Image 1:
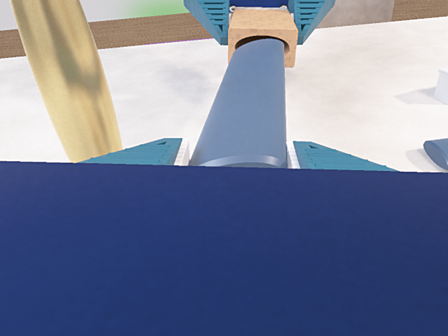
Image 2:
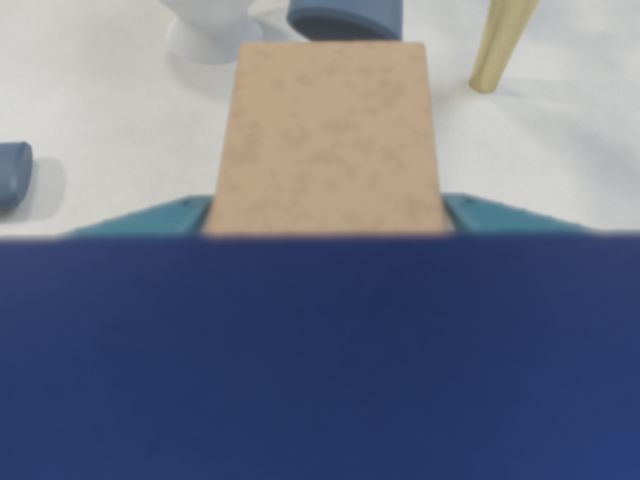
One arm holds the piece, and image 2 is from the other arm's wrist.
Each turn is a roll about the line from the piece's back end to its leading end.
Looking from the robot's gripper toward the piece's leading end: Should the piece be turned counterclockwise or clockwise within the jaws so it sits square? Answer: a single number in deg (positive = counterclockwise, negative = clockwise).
-15.5

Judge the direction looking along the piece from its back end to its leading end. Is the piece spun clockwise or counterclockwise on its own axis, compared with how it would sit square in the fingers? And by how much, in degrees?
counterclockwise, 15.5 degrees

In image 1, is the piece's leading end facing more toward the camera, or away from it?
away

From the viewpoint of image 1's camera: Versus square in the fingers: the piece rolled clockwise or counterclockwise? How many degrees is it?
counterclockwise, 15.5 degrees

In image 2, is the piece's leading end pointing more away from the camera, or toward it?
toward
